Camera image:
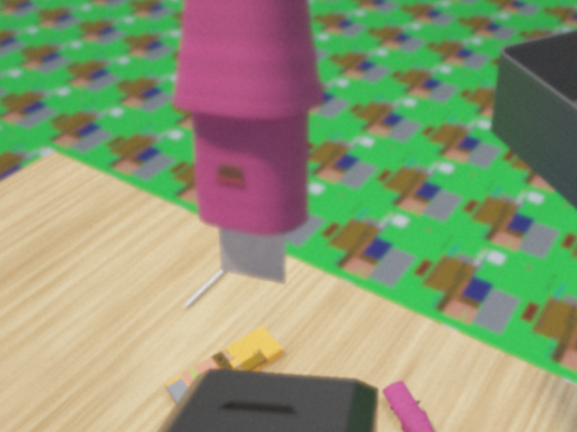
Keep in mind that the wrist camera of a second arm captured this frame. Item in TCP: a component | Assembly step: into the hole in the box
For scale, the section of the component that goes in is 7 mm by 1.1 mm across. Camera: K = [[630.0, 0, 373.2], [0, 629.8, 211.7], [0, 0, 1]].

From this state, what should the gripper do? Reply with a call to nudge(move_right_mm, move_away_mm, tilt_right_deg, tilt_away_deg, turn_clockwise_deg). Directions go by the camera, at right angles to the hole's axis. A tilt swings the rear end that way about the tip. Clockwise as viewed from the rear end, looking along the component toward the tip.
nudge(0.2, -5.2, 1, 8, -14)
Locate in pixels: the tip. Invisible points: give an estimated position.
(255, 275)
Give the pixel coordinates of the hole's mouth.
(259, 407)
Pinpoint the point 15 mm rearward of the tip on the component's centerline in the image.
(251, 123)
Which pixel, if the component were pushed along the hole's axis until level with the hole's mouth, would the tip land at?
(256, 380)
